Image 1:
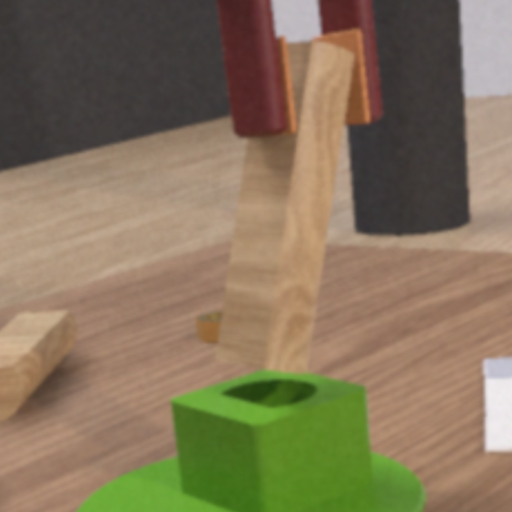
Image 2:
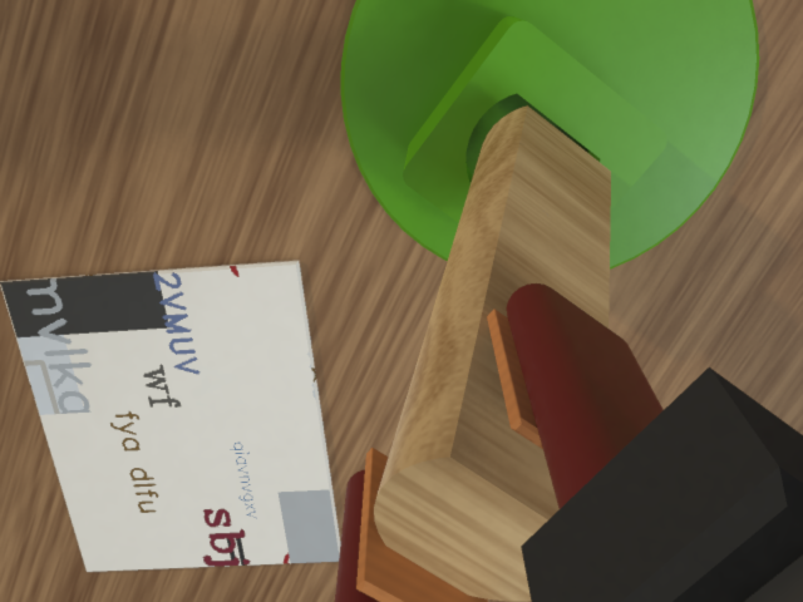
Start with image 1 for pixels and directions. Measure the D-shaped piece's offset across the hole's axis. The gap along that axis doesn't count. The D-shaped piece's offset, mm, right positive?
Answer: -1.3 mm
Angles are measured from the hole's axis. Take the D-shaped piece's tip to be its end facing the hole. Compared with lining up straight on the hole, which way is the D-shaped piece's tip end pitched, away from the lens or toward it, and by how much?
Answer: Toward the lens, 13°
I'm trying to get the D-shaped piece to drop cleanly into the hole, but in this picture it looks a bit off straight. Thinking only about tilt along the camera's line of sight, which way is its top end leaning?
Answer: Away from the camera
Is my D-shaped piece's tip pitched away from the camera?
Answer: No.
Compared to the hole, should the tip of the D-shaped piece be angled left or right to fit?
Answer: Right.
